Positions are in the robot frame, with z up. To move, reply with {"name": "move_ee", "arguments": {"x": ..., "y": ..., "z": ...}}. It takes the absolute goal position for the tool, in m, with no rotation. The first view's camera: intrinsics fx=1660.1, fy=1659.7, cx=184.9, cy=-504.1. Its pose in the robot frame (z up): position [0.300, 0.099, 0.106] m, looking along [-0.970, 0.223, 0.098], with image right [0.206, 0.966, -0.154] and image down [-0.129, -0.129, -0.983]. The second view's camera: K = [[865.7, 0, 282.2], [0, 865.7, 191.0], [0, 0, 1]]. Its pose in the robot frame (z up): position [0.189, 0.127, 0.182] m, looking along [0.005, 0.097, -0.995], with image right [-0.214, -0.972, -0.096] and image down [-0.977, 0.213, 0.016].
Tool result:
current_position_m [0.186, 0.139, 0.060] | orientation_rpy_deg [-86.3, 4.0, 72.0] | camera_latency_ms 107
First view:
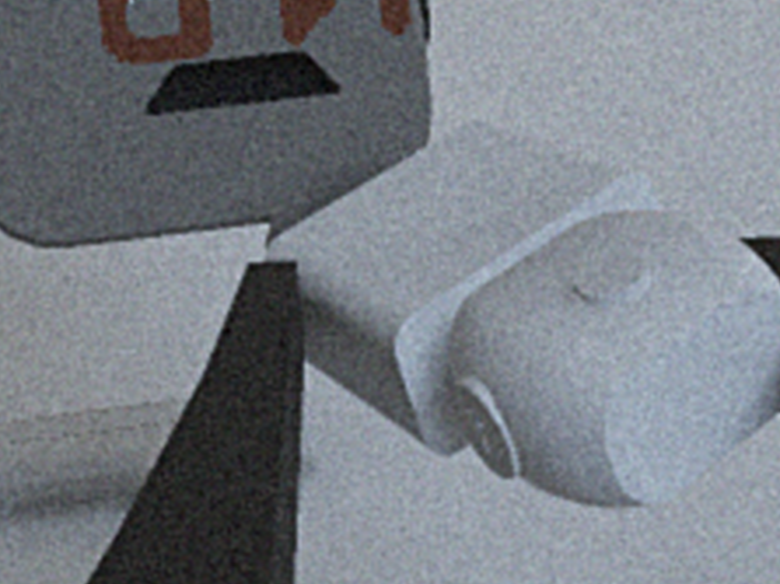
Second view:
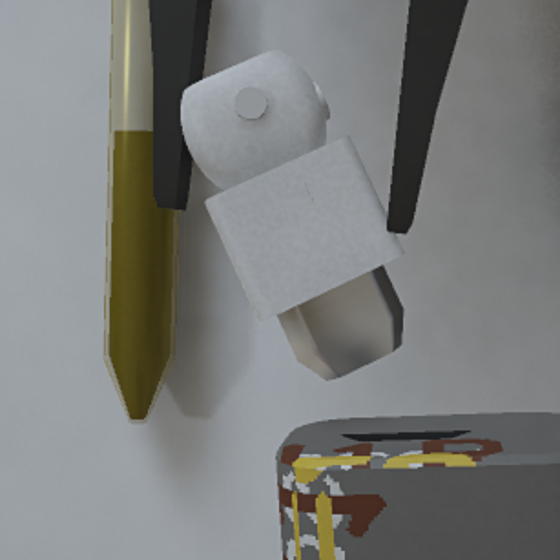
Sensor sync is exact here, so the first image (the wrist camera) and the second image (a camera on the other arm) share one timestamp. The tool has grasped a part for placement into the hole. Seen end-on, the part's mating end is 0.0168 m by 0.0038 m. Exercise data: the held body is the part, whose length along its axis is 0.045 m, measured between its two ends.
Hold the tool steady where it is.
{"name": "move_ee", "arguments": {"x": 0.186, "y": 0.139, "z": 0.060}}
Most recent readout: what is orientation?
[-86.3, 4.0, 72.0]
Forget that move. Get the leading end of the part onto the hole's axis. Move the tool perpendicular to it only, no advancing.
{"name": "move_ee", "arguments": {"x": 0.186, "y": 0.135, "z": 0.068}}
